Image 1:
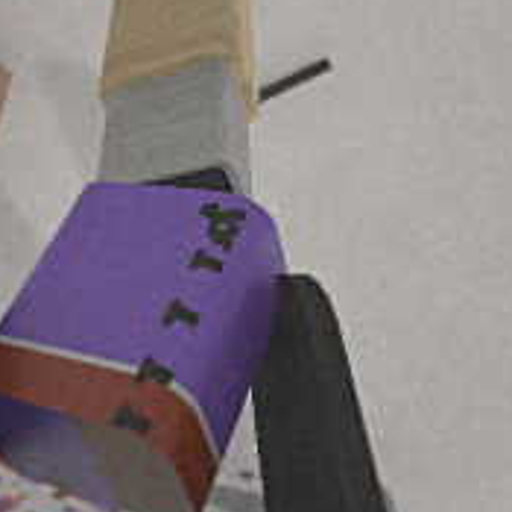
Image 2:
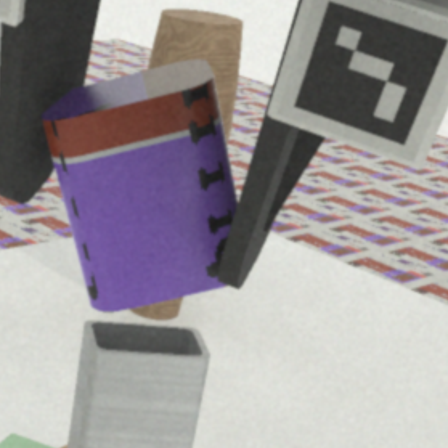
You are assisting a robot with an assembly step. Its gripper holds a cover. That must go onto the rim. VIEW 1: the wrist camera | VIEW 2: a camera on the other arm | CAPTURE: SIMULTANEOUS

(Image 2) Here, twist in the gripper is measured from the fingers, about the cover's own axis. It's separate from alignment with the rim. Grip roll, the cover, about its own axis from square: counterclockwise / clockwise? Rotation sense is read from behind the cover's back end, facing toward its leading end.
Counterclockwise

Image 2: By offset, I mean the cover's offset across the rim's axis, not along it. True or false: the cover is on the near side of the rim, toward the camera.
False

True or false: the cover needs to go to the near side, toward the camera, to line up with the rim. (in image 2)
True

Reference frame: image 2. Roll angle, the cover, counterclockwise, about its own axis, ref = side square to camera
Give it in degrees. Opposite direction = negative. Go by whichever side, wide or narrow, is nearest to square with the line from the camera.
-0.6

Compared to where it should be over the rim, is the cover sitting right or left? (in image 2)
right

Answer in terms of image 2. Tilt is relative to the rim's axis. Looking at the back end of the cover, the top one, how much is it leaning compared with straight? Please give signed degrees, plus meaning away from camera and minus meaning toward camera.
-3.5°

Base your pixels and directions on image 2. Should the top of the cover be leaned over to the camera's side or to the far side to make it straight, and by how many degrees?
To the far side, 3.5 degrees.

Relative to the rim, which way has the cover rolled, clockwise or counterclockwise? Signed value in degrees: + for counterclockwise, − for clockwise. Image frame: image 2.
-5.6

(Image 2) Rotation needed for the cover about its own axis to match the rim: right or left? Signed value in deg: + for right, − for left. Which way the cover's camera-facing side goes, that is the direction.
5.6
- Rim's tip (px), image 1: [173, 209]
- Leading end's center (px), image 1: [182, 238]
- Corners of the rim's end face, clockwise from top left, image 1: [89, 193], [230, 158], [257, 225], [123, 254]
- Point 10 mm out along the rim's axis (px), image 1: [170, 271]
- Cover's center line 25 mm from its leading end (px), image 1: [81, 437]
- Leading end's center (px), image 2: [167, 277]
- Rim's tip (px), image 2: [146, 338]
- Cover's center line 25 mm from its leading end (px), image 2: [129, 104]
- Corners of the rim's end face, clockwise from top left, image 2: [82, 319], [197, 327], [212, 359], [90, 350]
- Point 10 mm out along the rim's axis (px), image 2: [157, 272]
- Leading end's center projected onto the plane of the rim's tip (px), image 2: [158, 331]
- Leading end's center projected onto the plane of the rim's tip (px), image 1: [183, 187]
